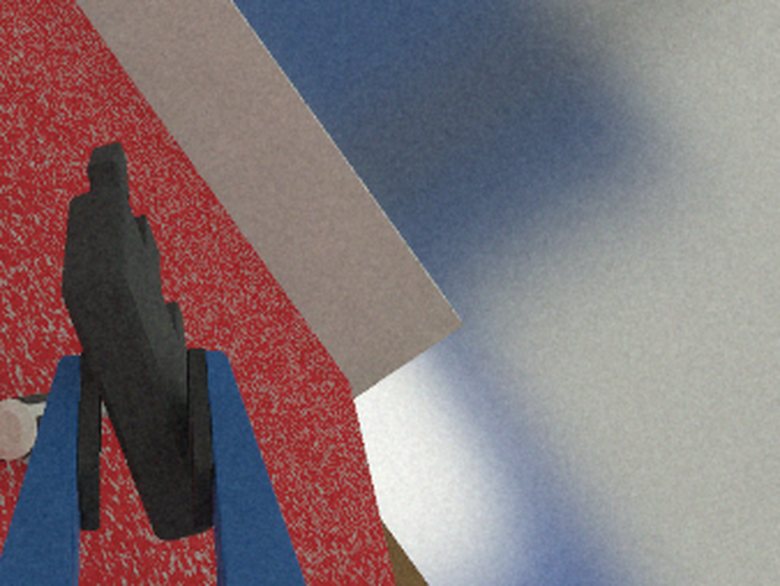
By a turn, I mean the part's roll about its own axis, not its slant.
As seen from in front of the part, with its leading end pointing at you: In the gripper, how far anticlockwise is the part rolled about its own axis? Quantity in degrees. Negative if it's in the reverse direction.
-17
